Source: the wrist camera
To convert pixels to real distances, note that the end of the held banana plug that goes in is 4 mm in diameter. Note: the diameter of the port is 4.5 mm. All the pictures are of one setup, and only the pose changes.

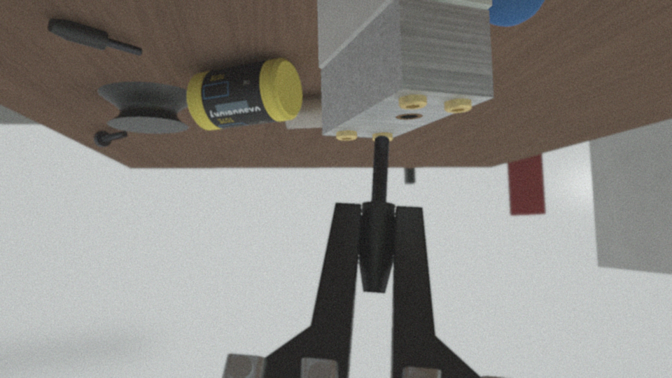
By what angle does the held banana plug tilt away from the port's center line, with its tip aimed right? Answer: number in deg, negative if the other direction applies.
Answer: 4
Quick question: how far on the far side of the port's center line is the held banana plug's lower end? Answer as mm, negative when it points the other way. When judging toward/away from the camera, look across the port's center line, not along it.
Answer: 4.6
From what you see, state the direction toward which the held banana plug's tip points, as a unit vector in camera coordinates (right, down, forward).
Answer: [0.07, -0.97, 0.21]
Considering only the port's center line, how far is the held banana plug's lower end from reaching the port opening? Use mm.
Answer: 4.1 mm

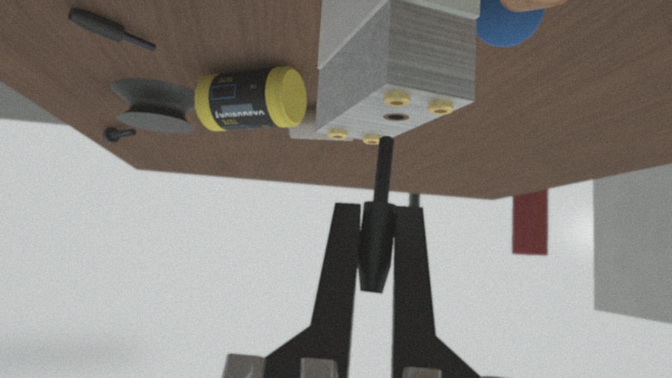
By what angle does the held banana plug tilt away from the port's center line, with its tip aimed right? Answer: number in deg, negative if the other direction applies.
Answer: 3
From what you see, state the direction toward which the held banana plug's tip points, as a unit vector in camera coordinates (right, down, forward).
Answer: [0.12, -0.97, 0.20]
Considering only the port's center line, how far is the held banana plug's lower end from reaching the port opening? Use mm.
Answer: 5.6 mm

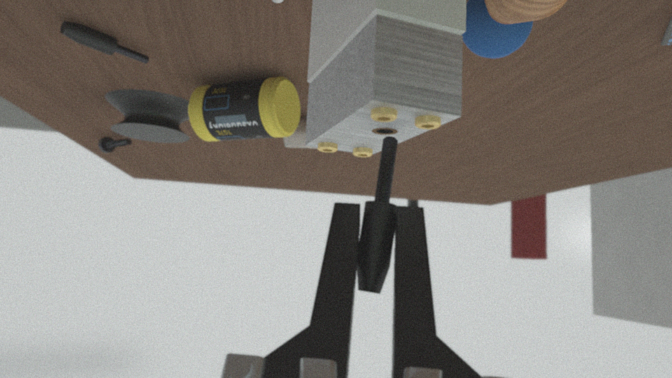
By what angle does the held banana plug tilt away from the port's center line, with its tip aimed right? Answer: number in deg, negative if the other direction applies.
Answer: 6
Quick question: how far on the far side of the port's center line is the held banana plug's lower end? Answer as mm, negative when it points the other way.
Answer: -0.1
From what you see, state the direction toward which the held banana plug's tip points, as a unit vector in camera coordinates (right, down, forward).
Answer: [0.16, -0.96, 0.21]
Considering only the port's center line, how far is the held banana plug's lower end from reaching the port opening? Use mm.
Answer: 1.9 mm

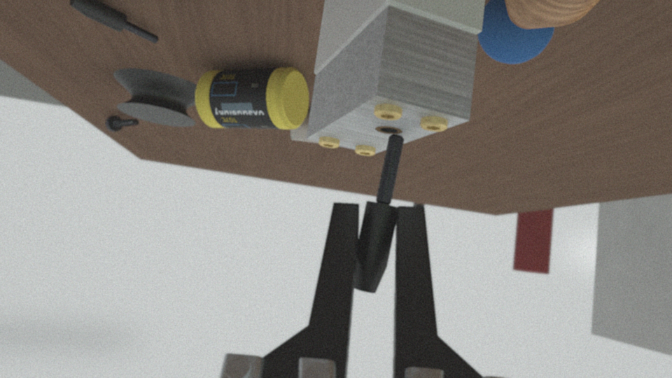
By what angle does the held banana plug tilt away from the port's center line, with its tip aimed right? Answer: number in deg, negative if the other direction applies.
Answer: 5
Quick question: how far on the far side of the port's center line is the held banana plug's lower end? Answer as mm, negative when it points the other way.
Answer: 2.2
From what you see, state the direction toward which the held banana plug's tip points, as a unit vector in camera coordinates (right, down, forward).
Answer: [0.21, -0.98, 0.06]
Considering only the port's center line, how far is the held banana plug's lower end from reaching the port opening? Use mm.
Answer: 0.6 mm

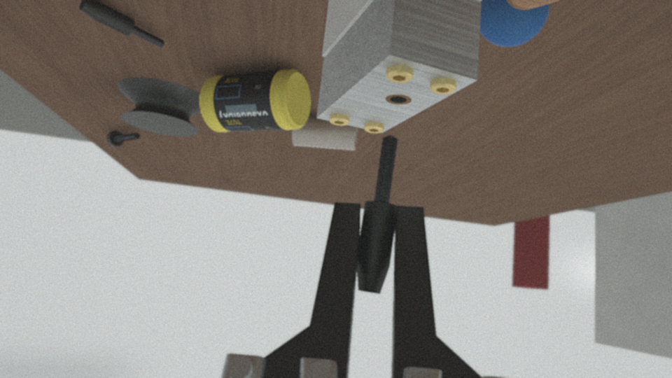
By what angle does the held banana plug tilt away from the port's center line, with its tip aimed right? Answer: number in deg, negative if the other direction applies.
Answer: 3
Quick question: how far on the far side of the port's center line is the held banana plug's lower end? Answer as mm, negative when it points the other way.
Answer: 0.7
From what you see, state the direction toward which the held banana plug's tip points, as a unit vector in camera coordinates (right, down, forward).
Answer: [0.15, -0.97, 0.16]
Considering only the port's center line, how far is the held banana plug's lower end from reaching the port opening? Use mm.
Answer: 10.2 mm

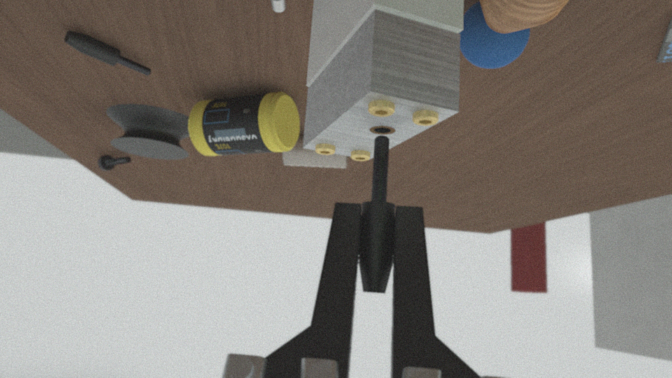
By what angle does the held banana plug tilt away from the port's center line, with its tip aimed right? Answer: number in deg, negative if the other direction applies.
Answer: 0
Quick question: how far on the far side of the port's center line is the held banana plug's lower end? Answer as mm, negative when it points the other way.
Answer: 0.0
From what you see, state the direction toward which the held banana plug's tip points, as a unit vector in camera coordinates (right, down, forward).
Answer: [0.07, -0.97, 0.21]
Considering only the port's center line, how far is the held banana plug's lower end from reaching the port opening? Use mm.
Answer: 1.9 mm

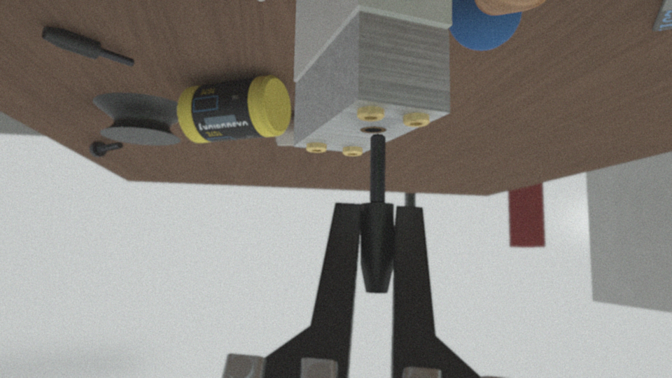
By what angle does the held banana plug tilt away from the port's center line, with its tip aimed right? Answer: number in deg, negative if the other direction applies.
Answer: 0
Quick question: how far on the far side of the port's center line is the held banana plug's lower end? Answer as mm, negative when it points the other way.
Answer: 0.9
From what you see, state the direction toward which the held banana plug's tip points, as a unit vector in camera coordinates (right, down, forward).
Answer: [0.02, -0.99, 0.14]
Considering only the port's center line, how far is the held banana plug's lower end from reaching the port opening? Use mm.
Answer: 1.1 mm

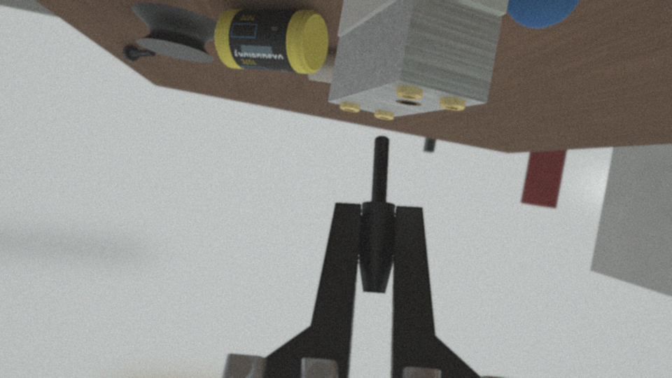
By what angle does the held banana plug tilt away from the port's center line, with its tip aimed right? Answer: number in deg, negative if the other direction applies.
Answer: -7
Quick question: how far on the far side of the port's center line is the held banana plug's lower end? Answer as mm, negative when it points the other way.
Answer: -1.1
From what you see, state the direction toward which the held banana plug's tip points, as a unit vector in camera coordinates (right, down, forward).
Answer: [0.07, -0.97, 0.21]
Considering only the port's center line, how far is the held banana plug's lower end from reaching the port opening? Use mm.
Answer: 10.2 mm
